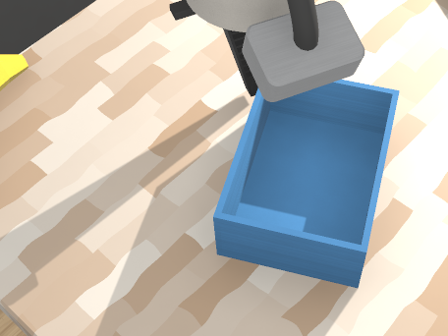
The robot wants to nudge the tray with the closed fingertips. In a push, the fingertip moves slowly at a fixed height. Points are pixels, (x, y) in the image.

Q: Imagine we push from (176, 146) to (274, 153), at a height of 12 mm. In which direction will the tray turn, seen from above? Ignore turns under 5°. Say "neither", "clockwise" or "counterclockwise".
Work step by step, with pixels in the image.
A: In the image, it goes mostly right.
The center of mass is at (309, 176).
The push's line passes above the center of mass.
Pushing right, above the center of mass, turns it clockwise.
Answer: clockwise
